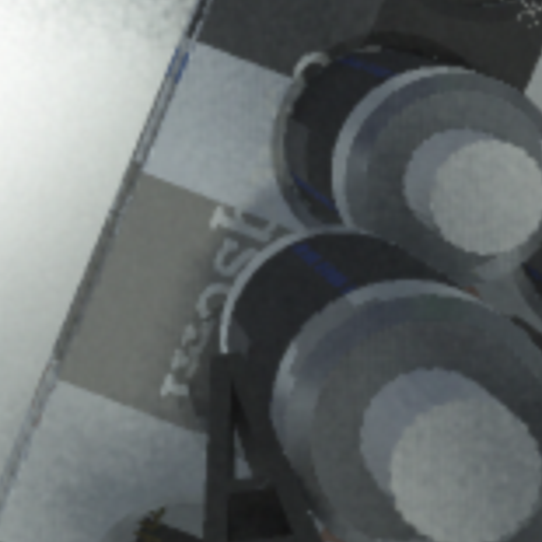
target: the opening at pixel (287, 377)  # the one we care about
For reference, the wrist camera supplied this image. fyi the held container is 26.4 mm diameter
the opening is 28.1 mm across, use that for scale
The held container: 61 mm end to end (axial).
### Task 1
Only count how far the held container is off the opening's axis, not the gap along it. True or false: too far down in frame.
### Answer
False

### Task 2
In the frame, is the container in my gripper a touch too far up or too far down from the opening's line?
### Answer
up

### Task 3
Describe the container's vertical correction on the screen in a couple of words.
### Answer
Move it down

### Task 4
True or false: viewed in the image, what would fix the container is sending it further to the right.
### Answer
True
